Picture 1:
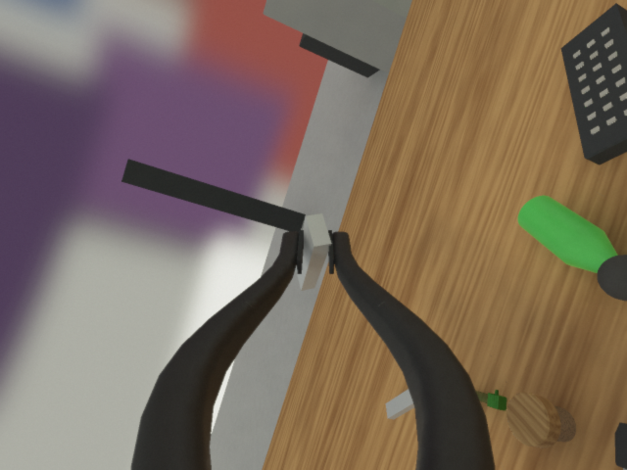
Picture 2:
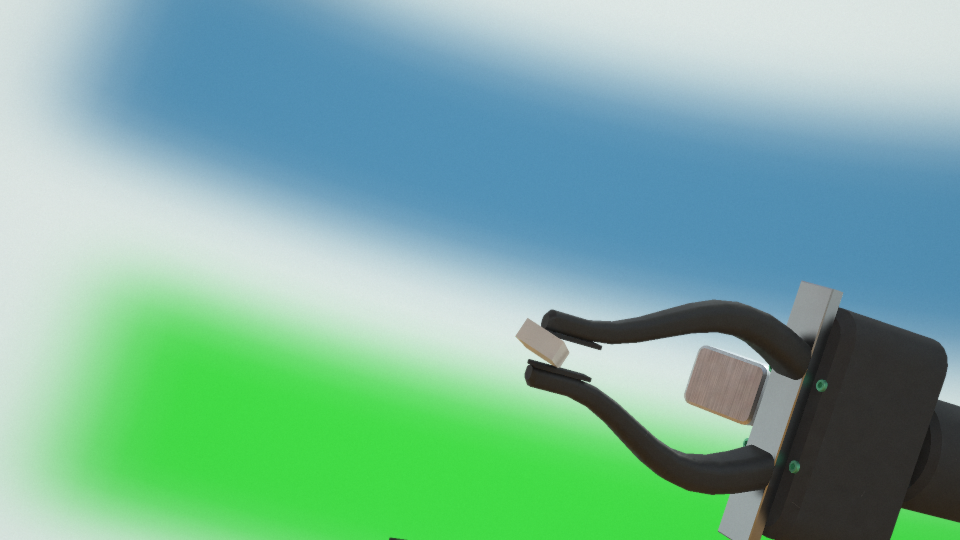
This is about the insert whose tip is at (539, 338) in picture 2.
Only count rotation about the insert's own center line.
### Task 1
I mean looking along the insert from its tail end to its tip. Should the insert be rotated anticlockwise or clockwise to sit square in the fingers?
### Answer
clockwise
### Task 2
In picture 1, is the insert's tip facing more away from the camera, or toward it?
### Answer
away
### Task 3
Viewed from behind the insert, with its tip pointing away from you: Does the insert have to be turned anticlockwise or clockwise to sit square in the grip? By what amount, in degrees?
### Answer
clockwise, 15°
